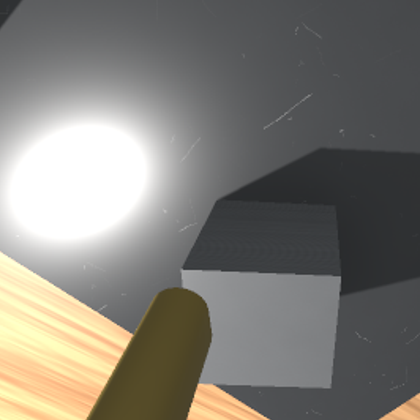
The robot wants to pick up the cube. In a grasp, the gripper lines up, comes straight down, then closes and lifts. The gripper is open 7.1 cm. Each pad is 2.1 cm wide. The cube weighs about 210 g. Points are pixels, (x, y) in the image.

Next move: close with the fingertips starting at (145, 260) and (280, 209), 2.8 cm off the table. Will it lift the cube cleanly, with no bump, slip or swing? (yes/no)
no
